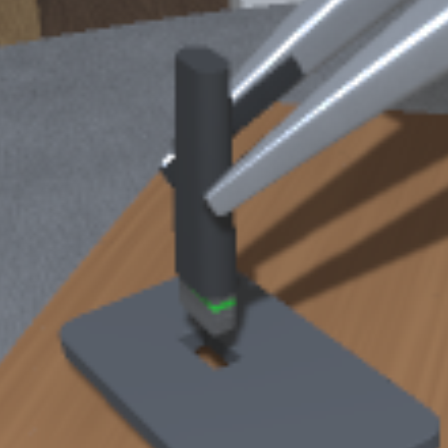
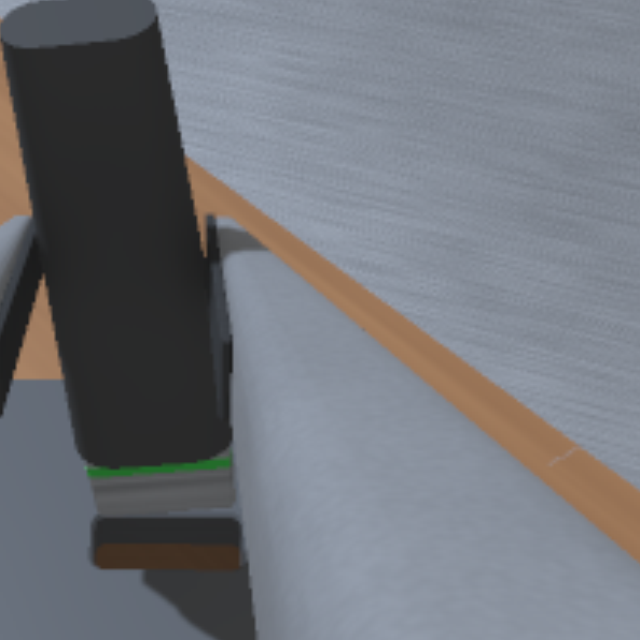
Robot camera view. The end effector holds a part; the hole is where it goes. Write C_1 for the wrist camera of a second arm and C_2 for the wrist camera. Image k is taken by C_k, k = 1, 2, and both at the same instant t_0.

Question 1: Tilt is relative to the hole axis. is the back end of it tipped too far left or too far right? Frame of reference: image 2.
left
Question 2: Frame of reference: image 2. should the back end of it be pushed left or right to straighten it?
right
